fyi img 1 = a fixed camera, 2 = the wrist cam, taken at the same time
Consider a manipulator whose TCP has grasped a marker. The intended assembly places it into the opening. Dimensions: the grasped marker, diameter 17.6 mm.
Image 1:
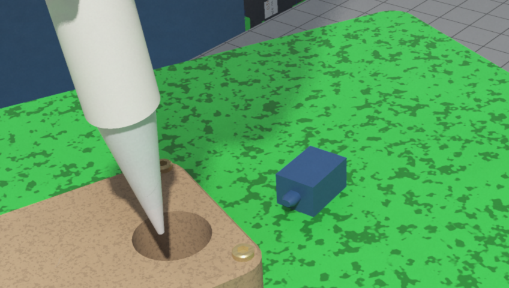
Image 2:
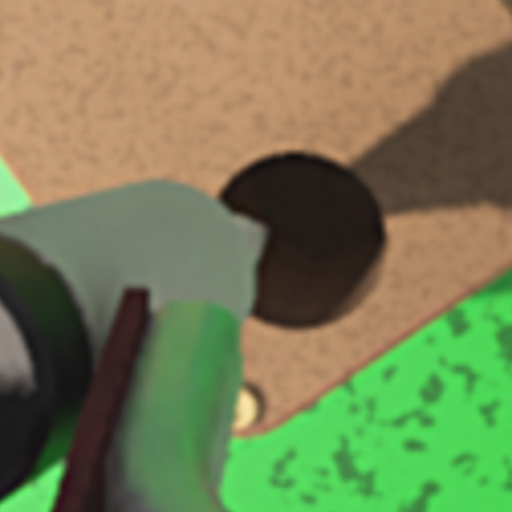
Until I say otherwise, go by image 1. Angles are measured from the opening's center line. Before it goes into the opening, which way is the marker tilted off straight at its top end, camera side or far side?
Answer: Camera side
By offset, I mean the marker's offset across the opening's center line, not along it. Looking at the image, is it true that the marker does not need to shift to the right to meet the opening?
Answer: No
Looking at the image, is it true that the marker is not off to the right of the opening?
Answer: Yes
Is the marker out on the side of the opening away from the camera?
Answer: No
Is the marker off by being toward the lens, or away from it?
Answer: Toward the lens, 3.2 mm.
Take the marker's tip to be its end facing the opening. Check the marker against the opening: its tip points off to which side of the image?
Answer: Right
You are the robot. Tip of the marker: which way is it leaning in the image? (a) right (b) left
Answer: a
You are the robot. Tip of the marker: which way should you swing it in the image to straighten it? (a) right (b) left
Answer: b
